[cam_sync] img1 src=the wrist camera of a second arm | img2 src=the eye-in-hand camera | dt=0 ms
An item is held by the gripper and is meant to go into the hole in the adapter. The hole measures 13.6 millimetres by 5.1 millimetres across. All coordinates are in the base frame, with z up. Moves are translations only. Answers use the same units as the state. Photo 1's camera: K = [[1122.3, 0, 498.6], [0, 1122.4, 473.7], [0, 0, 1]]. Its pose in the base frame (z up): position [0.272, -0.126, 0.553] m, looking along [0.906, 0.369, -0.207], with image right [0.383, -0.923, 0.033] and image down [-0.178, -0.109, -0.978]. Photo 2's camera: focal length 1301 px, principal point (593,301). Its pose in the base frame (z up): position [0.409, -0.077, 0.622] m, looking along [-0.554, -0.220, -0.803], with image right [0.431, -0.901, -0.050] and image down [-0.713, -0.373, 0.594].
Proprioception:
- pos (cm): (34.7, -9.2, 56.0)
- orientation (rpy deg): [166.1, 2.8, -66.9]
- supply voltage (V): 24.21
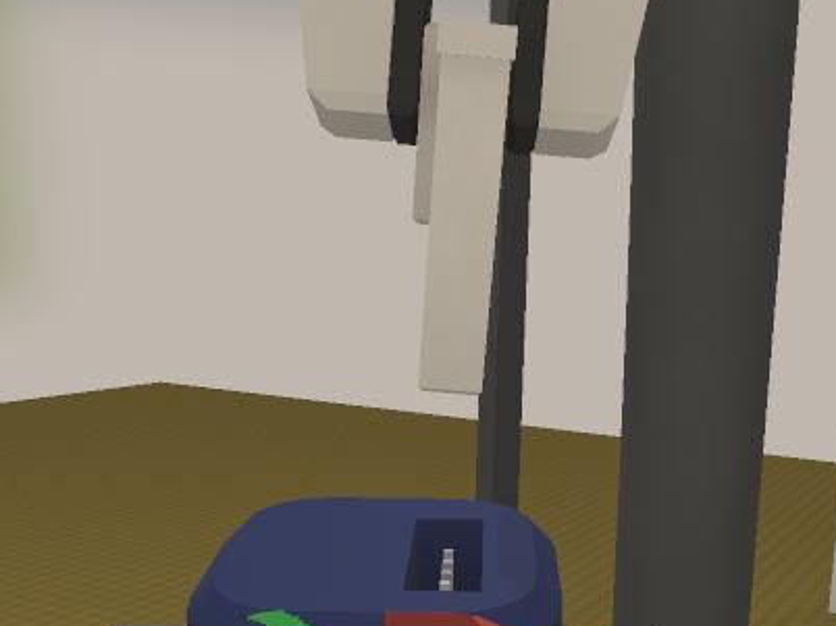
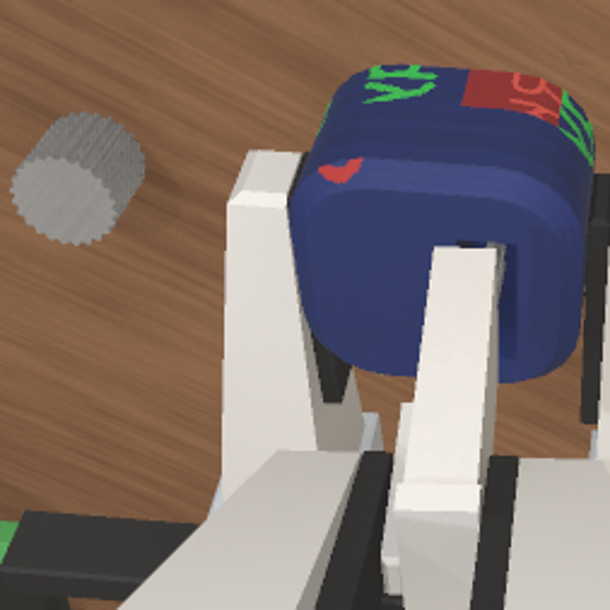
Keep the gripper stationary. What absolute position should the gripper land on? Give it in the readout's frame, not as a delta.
(34.7, -9.2, 56.0)
